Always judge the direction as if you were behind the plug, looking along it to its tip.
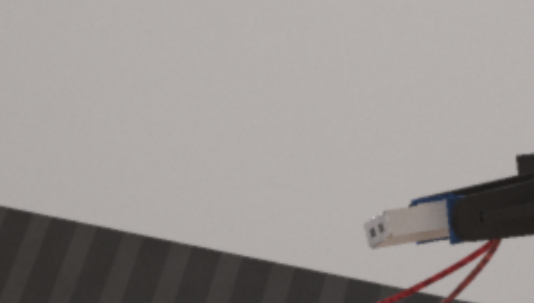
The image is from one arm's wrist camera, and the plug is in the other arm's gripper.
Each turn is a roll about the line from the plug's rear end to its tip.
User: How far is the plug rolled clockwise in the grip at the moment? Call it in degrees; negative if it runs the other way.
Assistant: 17
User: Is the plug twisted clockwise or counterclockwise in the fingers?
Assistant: Clockwise
